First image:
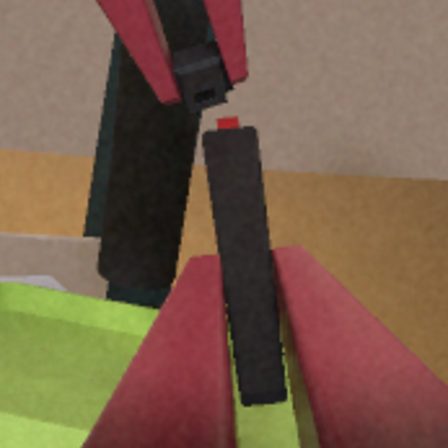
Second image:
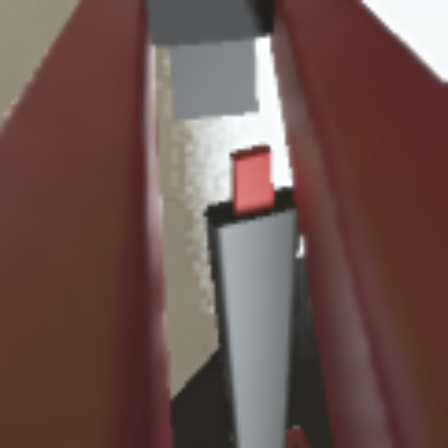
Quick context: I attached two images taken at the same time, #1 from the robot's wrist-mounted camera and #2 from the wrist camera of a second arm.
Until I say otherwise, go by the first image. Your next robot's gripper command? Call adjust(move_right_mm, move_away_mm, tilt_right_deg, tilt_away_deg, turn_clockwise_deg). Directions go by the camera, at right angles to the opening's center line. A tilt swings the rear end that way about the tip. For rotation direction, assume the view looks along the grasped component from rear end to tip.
adjust(-3.8, -2.0, 0, -1, -12)
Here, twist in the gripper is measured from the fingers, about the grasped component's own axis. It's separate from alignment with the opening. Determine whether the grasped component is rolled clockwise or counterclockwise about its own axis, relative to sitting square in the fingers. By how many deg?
Unclear from this view: probably between 21° clockwise and 9° counterclockwise. A closer look or another angle would help.
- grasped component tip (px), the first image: (227, 120)
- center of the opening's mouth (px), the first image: (204, 96)
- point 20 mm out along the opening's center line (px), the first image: (207, 133)
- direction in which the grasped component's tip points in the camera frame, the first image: [-0.04, -0.27, 0.96]
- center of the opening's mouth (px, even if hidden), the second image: (215, 98)
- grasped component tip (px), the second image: (251, 152)
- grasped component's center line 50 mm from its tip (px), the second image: (258, 430)
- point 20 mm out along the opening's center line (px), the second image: (224, 242)
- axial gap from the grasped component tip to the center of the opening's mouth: 9.9 mm
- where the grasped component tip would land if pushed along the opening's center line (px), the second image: (247, 77)
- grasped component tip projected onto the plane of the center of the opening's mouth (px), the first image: (225, 103)
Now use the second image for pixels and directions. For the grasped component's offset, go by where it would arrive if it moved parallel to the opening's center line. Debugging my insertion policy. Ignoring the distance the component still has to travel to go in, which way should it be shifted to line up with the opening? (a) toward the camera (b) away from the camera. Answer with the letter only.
a
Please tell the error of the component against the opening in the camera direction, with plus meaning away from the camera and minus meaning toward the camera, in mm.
+2.8 mm
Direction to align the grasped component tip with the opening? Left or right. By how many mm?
left, 3.2 mm
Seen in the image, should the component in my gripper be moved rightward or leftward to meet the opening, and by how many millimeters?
Leftward, 3.2 mm
